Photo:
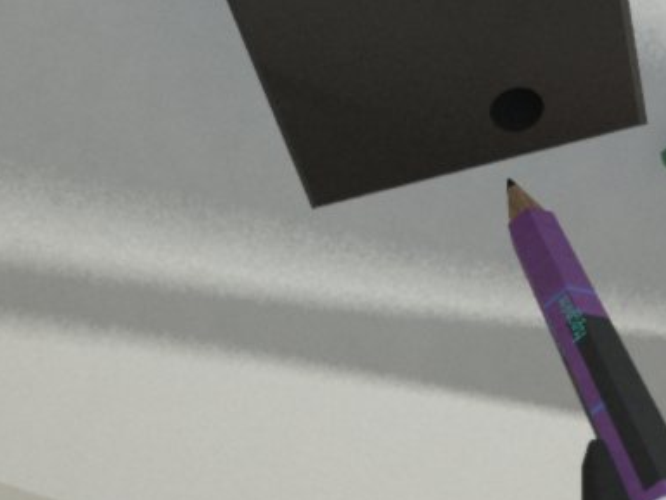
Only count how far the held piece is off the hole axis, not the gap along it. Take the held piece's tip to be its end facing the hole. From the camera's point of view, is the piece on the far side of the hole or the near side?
The far side
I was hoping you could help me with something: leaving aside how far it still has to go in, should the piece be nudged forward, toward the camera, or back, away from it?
forward
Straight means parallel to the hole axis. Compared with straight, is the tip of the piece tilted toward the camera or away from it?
The tip is tilted 13° away from the camera.
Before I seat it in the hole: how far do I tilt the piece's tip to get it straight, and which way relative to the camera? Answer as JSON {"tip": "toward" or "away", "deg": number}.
{"tip": "toward", "deg": 13}
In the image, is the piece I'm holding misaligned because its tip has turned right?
No
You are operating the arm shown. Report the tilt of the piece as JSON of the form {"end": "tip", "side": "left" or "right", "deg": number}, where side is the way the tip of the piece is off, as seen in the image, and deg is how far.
{"end": "tip", "side": "left", "deg": 6}
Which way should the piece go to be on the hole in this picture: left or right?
right
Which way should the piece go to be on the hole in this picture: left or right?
right
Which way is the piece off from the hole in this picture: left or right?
left
